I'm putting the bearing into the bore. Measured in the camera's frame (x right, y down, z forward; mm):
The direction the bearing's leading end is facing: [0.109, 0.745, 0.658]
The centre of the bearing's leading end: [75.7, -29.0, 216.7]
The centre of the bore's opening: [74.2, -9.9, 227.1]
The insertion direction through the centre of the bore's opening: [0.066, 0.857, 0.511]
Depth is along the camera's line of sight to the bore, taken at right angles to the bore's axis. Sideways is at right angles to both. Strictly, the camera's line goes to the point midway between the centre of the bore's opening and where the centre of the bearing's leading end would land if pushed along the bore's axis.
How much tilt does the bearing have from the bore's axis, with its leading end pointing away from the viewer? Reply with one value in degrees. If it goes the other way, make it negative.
+11

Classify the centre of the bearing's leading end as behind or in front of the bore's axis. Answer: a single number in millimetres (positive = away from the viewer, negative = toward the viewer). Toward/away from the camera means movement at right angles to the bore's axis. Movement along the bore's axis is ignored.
+1.7

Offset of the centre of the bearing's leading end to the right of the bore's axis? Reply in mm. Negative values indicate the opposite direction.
+2.5

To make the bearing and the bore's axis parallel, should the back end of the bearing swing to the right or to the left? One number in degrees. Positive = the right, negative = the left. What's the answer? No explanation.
-1
